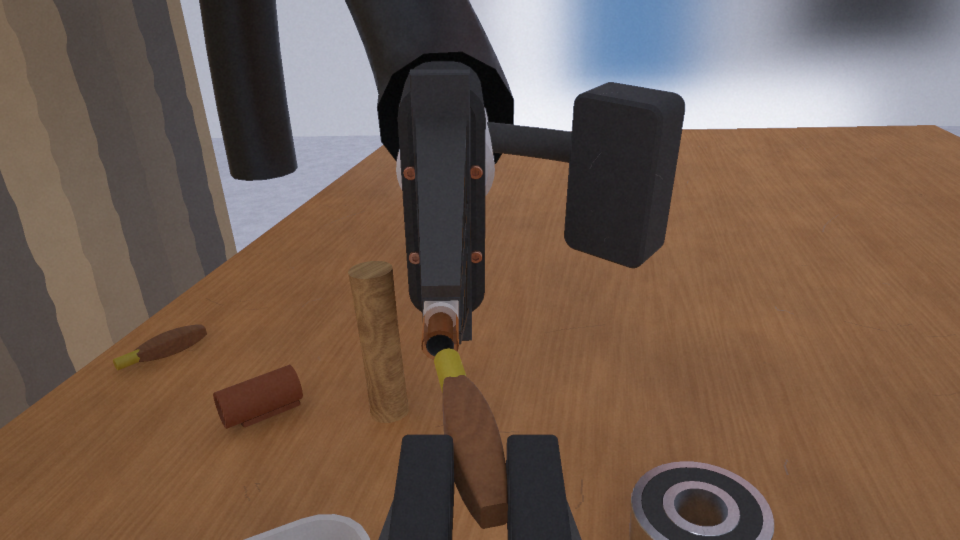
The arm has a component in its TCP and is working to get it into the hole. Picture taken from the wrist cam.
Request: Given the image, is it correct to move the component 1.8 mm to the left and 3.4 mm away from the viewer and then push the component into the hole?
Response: No. Tilt the component's rear end 10.9° to the left, pivoting on its tip. Then make that move, and guide it straight in.
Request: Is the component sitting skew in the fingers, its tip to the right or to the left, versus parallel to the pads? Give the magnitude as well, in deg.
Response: Left, 13.0°
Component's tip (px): (446, 358)
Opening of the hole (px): (440, 346)
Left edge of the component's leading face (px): (433, 360)
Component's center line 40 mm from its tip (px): (484, 483)
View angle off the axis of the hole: 36.6°
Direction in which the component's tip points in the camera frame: [-0.22, -0.49, 0.84]
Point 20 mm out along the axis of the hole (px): (438, 397)
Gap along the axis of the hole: 9.8 mm
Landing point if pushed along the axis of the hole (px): (447, 335)
